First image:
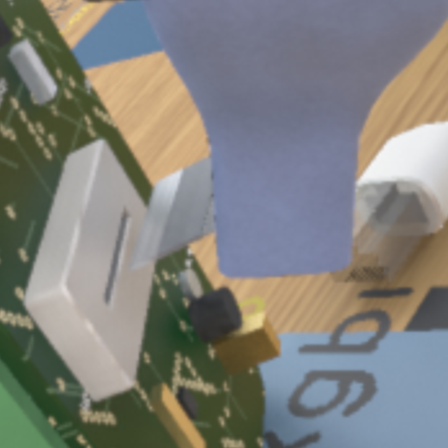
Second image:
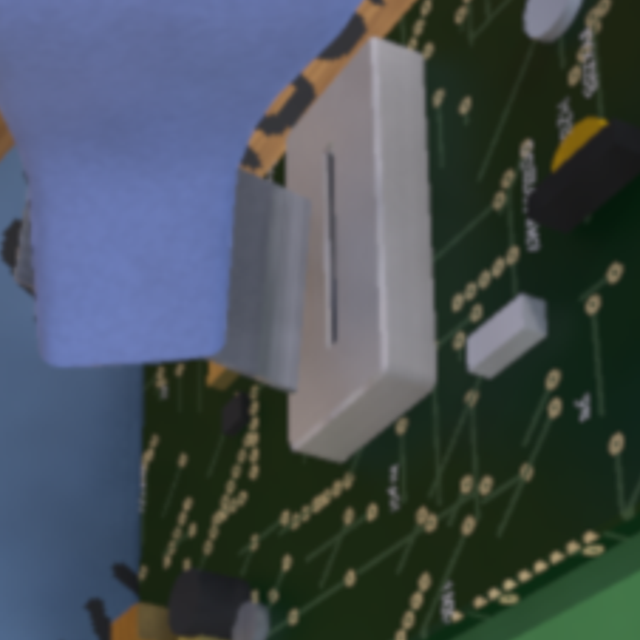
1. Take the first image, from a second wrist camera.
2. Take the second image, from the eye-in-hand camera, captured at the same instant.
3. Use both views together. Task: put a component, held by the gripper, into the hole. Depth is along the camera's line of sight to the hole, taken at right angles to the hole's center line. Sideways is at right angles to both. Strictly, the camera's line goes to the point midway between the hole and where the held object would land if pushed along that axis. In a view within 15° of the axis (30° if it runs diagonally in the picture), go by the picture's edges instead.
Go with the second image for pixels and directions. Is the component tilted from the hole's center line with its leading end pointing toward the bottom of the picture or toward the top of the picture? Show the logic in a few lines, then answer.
Leading end at (302,295)
10 mm back along its center line: (202,252)
If it were straight, that would be at (198,264)
The difference has a component of 12.6 px toward the top of the picture
At about 12.75 px/mm, that's 12.6 / 12.75 = 1.0 mm
Its tail end leans asin(1.0 / 10) = 6° that way, so its leading end points toward the bottom of the picture
Answer: down
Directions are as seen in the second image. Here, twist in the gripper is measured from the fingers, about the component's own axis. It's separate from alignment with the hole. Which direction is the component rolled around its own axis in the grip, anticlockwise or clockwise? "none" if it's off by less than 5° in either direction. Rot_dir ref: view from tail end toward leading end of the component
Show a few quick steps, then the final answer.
Across its leading end, its midline runs from (295,390) to (309,204)
Square in the fingers, that would run from (313,373) to (293,223)
So it's rolled about 15° clockwise
Answer: clockwise
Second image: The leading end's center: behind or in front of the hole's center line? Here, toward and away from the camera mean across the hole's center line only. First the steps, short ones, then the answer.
The second image: leading end at (302,295), hole at (329,243)
The first image: leading end at (143,225), hole at (118,256)
Let g be the gap along the axis, d the offset away from the second image's camera, and s the offset downward in the second image
s ≈ 4.7 mm
In the second image it looks 0.7 mm out along the axis: 0.9 g + 0.44 d - 0.01 s = 0.7
In the first image it looks -2.0 mm across the axis (down is positive): 0.97 d + 0.25 s = -2.0
Solving: g = 2.4 mm, d = -3.3 mm
Answer: in front
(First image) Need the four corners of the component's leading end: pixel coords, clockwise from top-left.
(155,183), (158,187), (130,271), (127,267)
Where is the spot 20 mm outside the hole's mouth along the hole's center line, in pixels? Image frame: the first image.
(272,187)
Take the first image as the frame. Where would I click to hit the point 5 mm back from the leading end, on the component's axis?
(178,208)
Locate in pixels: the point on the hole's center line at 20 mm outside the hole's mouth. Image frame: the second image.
(119,176)
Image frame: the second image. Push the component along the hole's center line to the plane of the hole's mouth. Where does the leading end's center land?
(328,303)
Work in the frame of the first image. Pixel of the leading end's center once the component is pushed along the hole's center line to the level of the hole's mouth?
(125,233)
